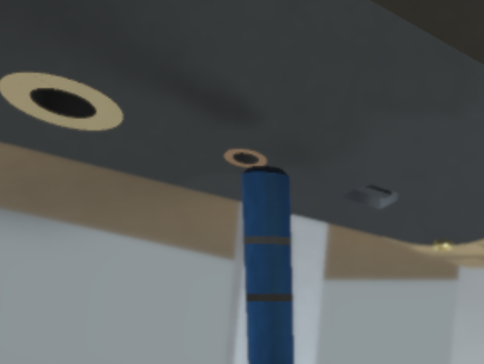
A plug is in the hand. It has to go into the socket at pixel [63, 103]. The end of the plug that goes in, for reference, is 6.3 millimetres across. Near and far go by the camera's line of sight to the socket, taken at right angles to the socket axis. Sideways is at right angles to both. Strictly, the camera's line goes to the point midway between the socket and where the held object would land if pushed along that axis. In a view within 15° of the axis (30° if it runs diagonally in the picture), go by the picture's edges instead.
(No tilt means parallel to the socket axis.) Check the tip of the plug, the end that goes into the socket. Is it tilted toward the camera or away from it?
Toward the camera

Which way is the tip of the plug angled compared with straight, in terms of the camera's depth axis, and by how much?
Toward the camera, 13°

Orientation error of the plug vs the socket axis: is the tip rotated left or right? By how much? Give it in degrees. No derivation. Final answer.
left, 6 deg

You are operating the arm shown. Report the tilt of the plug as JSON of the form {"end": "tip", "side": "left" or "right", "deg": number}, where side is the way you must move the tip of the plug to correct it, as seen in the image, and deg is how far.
{"end": "tip", "side": "right", "deg": 6}

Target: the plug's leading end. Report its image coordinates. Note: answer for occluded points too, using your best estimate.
(265, 169)

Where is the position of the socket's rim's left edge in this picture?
(29, 96)

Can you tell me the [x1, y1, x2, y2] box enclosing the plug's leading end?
[248, 165, 282, 172]

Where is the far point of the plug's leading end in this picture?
(262, 171)

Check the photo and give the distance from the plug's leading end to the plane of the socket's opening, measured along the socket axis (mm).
5.2 mm

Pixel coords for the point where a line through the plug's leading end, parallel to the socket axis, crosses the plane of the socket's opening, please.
(266, 132)

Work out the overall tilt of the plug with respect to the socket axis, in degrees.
14 deg
